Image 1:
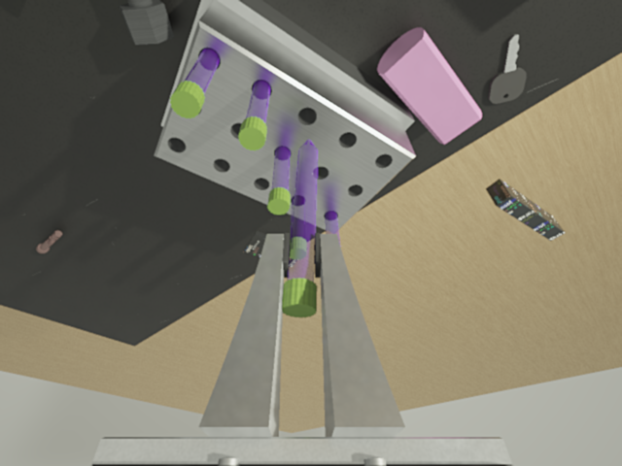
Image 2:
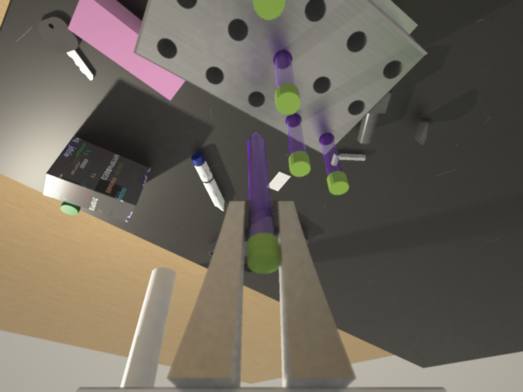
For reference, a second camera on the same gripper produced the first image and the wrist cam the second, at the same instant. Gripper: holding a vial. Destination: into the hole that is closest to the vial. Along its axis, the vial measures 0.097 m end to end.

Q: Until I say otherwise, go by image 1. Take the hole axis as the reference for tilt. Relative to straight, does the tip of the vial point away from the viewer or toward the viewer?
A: toward
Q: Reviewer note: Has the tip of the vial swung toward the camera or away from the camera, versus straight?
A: The tip has swung 6° toward the camera.
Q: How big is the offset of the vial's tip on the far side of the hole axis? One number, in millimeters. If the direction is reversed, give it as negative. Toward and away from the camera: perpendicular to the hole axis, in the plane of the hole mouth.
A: -4.3
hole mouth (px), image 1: (307, 116)
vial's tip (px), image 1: (308, 141)
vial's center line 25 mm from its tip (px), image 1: (306, 172)
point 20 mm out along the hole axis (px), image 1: (307, 133)
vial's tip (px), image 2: (255, 134)
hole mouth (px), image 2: (256, 99)
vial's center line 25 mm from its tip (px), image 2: (257, 156)
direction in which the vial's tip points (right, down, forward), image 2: [-0.05, -0.66, 0.75]
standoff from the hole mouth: 35.3 mm
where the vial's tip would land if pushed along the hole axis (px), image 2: (256, 105)
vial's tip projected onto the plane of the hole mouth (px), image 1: (307, 110)
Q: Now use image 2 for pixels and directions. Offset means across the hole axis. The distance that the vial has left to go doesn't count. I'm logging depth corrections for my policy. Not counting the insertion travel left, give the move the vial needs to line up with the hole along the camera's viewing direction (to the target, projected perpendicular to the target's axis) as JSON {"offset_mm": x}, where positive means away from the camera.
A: {"offset_mm": -4.3}
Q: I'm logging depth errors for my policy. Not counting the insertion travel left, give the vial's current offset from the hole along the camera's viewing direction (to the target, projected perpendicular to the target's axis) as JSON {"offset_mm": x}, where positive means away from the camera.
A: {"offset_mm": 4.3}
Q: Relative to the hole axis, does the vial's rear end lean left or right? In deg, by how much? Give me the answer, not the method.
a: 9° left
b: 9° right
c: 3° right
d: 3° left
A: c
